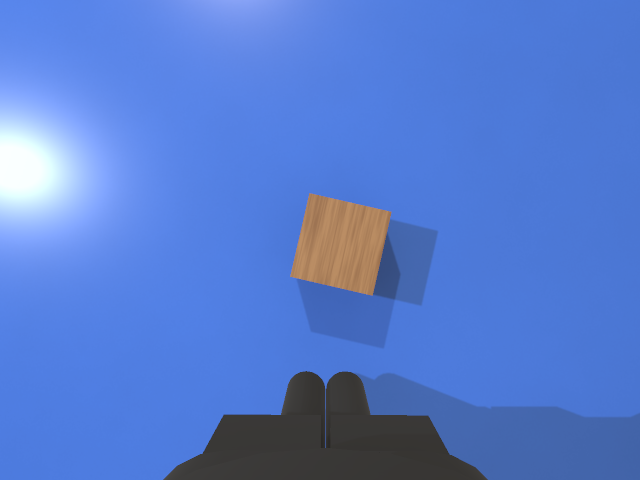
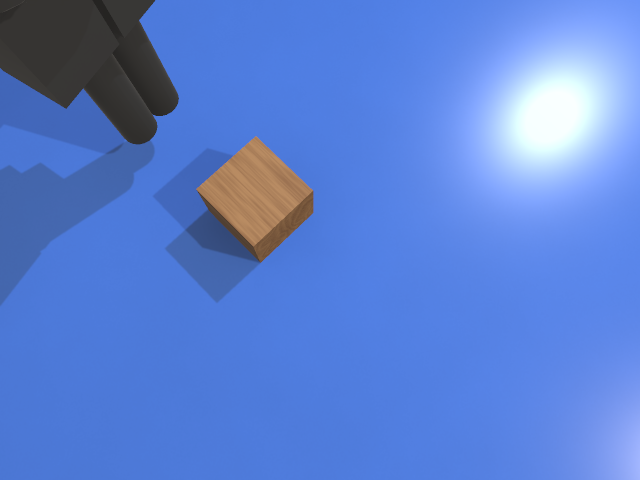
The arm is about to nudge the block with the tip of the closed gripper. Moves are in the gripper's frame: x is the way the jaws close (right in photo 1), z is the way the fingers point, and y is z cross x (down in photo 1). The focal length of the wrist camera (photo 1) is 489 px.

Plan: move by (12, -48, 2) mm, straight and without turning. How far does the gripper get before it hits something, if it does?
About 28 mm
